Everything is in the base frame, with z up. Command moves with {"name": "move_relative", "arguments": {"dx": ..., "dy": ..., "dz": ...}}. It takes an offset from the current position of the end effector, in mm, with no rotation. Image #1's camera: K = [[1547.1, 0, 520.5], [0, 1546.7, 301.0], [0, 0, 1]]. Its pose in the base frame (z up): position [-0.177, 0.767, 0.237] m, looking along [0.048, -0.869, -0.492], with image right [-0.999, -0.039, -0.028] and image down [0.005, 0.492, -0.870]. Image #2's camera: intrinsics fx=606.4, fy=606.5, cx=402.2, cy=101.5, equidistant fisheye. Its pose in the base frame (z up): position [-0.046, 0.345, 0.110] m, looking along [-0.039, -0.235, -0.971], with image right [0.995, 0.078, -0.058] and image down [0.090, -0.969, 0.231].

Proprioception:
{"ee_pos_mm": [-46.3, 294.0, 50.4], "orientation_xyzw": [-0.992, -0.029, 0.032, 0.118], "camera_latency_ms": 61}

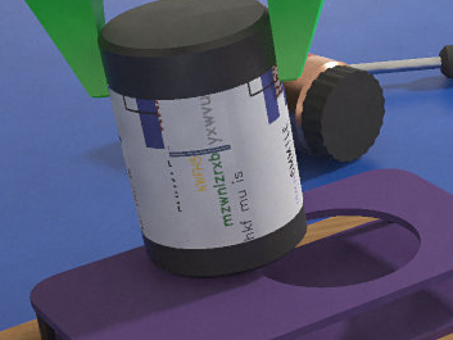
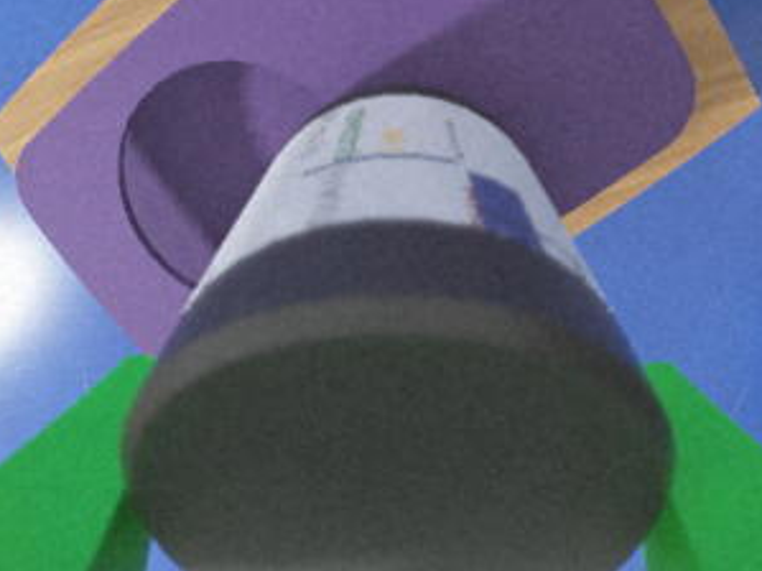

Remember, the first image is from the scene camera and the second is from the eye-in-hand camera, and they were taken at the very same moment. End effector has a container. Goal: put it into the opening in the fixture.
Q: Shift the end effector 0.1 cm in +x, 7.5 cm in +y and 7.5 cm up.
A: {"name": "move_relative", "arguments": {"dx": 1.0, "dy": 75.0, "dz": 75.0}}
